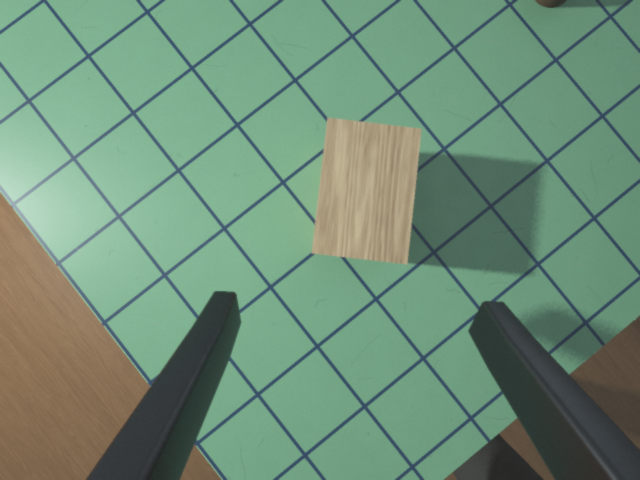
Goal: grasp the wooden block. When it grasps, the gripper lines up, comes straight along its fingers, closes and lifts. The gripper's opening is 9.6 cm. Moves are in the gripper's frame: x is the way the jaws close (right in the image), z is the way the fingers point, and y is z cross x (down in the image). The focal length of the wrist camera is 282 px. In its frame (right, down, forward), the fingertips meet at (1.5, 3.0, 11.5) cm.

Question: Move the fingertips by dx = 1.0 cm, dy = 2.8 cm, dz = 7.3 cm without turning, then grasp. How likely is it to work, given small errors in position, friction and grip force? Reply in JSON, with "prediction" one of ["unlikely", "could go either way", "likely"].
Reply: {"prediction": "could go either way"}

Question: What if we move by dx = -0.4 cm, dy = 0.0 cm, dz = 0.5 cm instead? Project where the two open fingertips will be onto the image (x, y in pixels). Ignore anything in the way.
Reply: (232, 300) and (460, 308)

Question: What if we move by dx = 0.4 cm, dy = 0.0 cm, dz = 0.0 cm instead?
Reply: (247, 309) and (483, 317)

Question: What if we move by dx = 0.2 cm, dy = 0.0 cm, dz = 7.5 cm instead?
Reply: (273, 219) and (425, 225)

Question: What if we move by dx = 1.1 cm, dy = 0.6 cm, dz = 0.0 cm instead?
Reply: (266, 320) and (494, 328)
